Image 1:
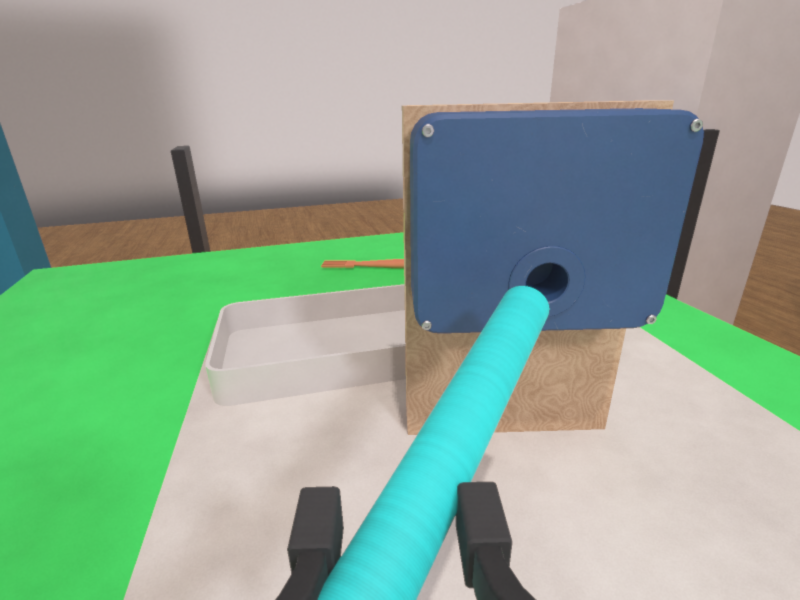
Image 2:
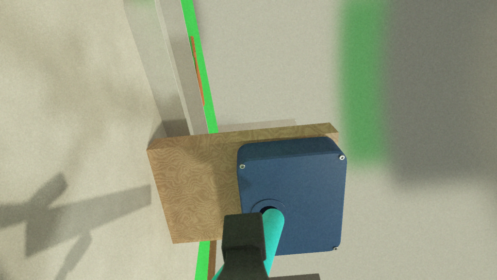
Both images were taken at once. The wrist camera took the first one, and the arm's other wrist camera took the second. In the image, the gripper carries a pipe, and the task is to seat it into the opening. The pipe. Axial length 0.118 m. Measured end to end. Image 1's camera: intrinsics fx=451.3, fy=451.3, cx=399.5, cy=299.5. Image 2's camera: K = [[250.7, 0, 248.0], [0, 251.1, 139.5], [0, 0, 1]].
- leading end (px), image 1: (525, 306)
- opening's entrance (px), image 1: (547, 283)
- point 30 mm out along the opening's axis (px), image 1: (573, 313)
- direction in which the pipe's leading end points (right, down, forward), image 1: [0.48, -0.52, 0.71]
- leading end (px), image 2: (273, 219)
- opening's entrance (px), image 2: (268, 214)
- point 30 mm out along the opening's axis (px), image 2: (272, 240)
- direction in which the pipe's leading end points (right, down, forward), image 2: [0.20, 0.10, 0.97]
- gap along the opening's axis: 25.9 mm
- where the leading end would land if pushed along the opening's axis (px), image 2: (269, 199)
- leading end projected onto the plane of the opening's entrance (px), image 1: (508, 280)

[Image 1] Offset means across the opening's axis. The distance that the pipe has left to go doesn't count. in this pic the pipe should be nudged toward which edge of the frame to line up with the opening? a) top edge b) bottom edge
b

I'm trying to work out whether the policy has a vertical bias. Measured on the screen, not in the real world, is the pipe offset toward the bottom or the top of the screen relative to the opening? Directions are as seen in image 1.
Top

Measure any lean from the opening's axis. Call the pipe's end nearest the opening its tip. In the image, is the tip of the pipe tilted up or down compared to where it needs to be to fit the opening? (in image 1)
up

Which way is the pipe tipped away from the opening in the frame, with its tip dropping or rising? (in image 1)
rising

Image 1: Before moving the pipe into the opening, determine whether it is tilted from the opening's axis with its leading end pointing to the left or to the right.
right

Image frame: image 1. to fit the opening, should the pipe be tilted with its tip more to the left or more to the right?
left

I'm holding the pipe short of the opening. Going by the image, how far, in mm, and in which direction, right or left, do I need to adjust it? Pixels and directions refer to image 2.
2.8 mm, left
